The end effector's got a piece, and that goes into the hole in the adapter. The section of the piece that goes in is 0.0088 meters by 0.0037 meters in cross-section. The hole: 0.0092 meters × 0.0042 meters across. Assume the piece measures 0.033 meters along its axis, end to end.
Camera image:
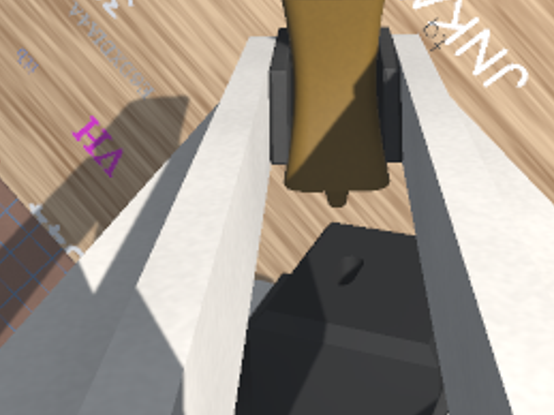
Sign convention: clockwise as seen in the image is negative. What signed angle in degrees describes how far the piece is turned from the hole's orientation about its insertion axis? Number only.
21

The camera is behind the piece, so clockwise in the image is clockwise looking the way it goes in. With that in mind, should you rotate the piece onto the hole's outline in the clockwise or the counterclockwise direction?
Rotate it in the clockwise direction.

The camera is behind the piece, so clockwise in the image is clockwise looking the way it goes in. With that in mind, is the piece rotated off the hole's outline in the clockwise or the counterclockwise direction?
It's rotated off in the counterclockwise direction.

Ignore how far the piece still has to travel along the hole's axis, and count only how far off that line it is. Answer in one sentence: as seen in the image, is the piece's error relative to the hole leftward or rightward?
Its error is leftward.

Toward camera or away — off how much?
12.0 mm toward the camera.

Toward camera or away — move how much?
12.0 mm away from the camera.
